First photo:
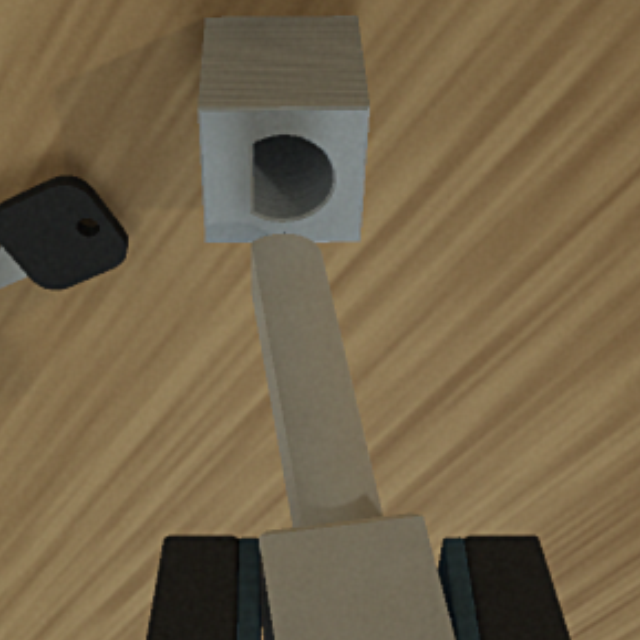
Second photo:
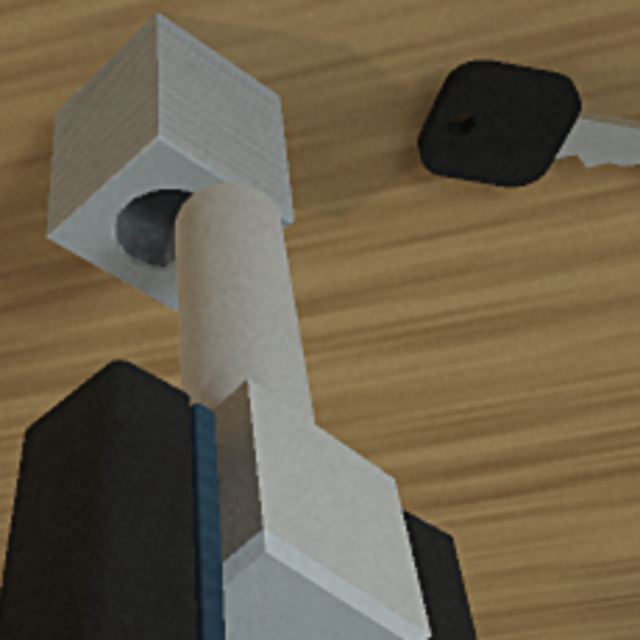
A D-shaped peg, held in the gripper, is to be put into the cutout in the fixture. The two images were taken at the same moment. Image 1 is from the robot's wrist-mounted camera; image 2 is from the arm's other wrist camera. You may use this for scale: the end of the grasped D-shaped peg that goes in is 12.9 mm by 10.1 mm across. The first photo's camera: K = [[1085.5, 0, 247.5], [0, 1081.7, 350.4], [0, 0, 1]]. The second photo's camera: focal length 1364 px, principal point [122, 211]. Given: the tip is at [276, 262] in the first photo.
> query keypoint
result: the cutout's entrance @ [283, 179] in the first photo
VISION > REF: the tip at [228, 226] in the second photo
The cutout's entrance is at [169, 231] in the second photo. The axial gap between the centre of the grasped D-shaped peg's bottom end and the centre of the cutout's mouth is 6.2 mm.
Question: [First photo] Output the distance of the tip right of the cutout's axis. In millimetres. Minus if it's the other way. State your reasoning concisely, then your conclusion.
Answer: Tip at [276, 262], cutout at [283, 179]
Gap along the axis ≈ 6.2 mm
Pushed straight in, it lands at [276, 235]
Its miss has a component of 8.0 px left
Scale that way ≈ 7.09 px/mm
Offset = 8.0 / 7.09 = 1.1 mm
Final answer: -1.1
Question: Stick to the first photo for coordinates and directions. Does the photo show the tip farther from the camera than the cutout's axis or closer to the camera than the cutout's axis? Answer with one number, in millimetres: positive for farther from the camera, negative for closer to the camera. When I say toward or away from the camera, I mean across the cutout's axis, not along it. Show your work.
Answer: The first photo: tip at [276, 262], cutout at [283, 179]
The second photo: tip at [228, 226], cutout at [169, 231]
Let g be the gap along the axis, d the offset away from the first photo's camera, and s the offset to the right in the first photo
s ≈ -1.1 mm
In the first photo it looks 11.5 mm out along the axis: 0.57 g + 0.82 d + 0.01 s = 11.5
In the second photo it looks -0.4 mm out along the axis: 0.7 g - 0.55 d - 0.46 s = -0.4
Solving: g = 6.3 mm, d = 9.7 mm
Final answer: +9.7
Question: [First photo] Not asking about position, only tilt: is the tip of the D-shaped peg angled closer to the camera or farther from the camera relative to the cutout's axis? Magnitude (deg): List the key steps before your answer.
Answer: If it were straight, the D-shaped peg would be seen about 39° from end-on
It's seen about 49° from end-on
Its tail end leans 49 - 39 = 10° farther from the camera, so its tip points closer to the camera
Final answer: Closer, 10 deg
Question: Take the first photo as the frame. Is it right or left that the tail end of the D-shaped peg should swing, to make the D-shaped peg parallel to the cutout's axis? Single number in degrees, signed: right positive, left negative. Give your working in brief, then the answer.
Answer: Tip at [276, 262]
50 mm back along its center line: [342, 591]
If it were straight, that would be at [280, 556]
The difference has a component of 62.2 px right
At about 9.12 px/mm, that's 62.2 / 9.12 = 6.8 mm
Its tail end leans asin(6.8 / 50) = 8° that way, so its tip points left
Final answer: -8
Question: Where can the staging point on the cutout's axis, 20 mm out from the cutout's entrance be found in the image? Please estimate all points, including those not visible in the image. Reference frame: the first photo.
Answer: [285, 271]
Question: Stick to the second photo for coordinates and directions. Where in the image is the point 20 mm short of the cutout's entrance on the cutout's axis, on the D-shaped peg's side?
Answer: [171, 349]
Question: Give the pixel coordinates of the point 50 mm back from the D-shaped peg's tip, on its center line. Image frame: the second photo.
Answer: [257, 516]
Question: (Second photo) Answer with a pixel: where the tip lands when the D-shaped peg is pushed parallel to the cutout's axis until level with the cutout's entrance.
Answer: [225, 191]
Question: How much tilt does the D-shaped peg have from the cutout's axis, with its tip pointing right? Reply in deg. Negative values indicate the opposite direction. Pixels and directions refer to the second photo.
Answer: -1
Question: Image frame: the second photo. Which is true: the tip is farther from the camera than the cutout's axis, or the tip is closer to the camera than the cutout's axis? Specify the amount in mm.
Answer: Closer, 6.4 mm
